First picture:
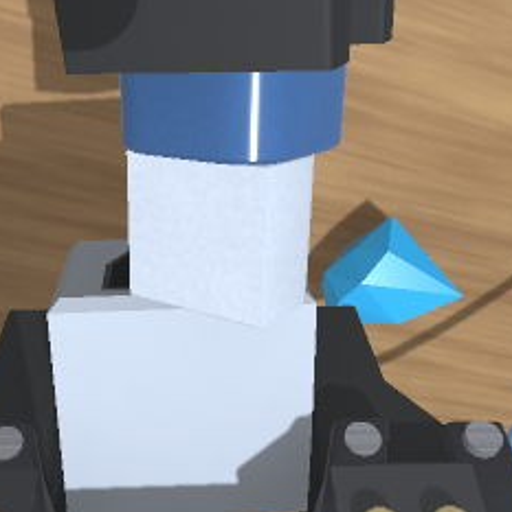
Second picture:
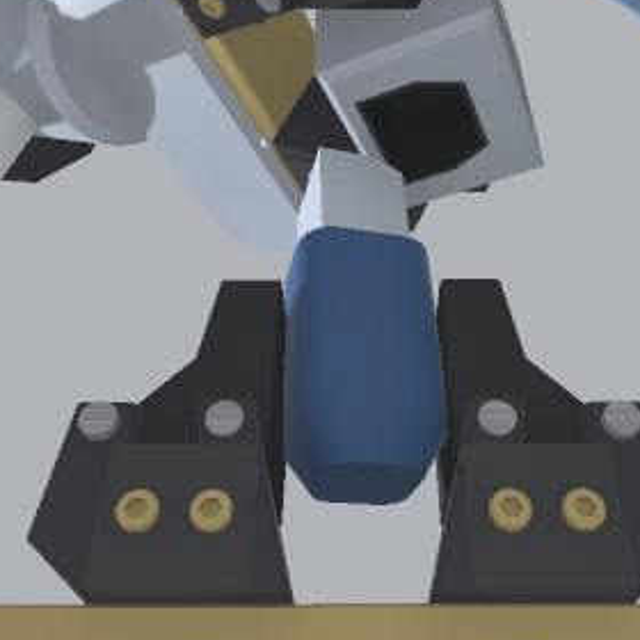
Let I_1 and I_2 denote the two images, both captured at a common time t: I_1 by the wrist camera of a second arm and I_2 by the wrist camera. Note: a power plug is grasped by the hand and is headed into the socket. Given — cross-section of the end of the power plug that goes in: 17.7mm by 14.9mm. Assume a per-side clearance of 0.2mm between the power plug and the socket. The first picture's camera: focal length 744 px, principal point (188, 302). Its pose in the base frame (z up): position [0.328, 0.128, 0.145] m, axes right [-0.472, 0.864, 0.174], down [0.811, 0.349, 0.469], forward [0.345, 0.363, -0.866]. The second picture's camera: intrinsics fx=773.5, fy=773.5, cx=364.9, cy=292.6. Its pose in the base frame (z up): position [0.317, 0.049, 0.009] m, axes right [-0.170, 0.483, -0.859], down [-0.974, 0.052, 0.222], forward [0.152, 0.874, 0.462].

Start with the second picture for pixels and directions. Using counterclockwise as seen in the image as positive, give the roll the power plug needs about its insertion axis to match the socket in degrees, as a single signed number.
39
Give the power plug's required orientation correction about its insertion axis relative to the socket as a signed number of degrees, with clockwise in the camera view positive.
-39°
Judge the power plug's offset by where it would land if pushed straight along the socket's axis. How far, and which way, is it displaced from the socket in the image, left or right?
13.4 mm left
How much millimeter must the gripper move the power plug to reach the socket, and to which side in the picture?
13.4 mm to the right
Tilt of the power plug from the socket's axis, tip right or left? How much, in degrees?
Left, 2°
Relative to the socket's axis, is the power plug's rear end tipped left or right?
Right
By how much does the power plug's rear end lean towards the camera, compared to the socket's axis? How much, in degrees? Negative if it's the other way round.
-1
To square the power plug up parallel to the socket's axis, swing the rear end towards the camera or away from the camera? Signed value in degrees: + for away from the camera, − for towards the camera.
-1
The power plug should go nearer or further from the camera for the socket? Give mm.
Nearer, 10.6 mm.
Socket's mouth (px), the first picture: (177, 266)
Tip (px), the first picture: (229, 293)
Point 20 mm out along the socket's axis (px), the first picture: (172, 119)
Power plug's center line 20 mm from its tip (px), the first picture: (233, 120)
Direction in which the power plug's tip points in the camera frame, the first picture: [0.00, 0.94, 0.34]
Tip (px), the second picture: (350, 190)
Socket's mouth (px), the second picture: (426, 131)
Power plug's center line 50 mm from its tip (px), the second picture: (366, 462)
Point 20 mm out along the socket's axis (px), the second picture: (436, 222)
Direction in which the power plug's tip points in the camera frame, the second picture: [-0.05, -0.80, 0.59]
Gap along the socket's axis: 0.0017 m
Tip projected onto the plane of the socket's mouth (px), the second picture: (349, 183)
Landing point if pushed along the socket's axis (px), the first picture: (229, 307)
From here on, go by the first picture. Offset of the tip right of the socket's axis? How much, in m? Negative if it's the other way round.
0.0065
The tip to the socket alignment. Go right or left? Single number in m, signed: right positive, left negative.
-0.0065
